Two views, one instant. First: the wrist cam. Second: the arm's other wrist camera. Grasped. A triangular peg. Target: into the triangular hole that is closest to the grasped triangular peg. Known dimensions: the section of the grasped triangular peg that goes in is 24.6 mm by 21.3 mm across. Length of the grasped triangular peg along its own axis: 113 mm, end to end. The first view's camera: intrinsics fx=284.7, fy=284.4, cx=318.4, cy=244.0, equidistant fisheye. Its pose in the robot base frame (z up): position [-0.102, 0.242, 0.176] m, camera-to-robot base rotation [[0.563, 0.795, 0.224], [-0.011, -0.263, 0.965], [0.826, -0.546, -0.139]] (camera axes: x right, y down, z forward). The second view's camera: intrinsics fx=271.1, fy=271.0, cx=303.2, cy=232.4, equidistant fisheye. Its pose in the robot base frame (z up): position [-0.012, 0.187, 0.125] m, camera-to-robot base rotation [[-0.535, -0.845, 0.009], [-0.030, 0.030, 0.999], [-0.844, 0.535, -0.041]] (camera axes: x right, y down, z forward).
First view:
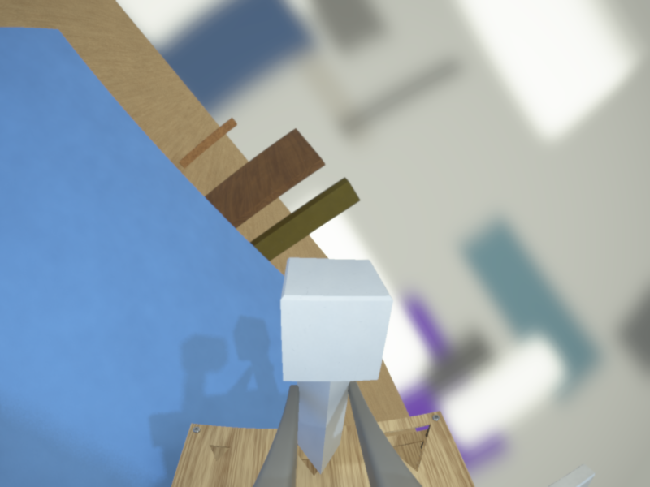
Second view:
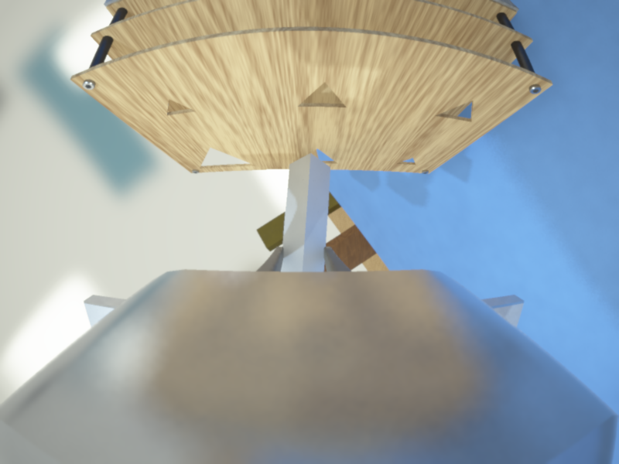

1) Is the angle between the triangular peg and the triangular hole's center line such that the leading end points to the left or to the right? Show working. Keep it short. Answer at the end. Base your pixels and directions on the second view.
Leading end at [310, 161]
50 mm back along its center line: [303, 249]
If it were straight, that would be at [310, 250]
The difference has a component of 6.7 px to the left
At about 1.84 px/mm, that's 6.7 / 1.84 = 3.6 mm
Its rear end leans asin(3.6 / 50) = 4° that way, so its leading end points to the right
So: Right
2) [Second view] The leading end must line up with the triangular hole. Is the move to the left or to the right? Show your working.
Leading end at [310, 161], triangular hole at [316, 158]
Gap along the axis ≈ 2.5 mm
Pushed straight in, it lands at [310, 157]
Its miss has a component of 6.3 px to the left
Scale that way ≈ 1.74 px/mm
Offset = 6.3 / 1.74 = 3.6 mm
So: Right
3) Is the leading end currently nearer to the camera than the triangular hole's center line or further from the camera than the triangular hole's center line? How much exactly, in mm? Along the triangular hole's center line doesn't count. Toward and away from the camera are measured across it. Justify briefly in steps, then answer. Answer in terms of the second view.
The second view: leading end at [310, 161], triangular hole at [316, 158]
The first view: leading end at [319, 453], triangular hole at [313, 453]
Let g be the gap along the axis, d the offset away from the second view's camera, and s the offset to the right in the second view
s ≈ -3.6 mm
In the second view it looks 1.7 mm out along the axis: 0.94 g + 0.35 d = 1.7
In the first view it looks -0.4 mm out along the axis: 0.49 g + 0.87 d + 0.01 s = -0.4
Solving: g = 2.5 mm, d = -1.8 mm
So: 1.8 mm nearer
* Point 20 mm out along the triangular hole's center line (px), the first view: [311, 436]
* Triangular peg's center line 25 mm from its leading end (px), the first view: [321, 430]
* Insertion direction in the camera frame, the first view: [0.03, 0.95, 0.32]
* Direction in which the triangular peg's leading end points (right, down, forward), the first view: [-0.04, 0.95, 0.30]
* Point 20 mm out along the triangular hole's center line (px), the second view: [316, 192]
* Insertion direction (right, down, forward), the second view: [0.00, -1.00, 0.09]
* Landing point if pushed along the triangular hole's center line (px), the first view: [319, 455]
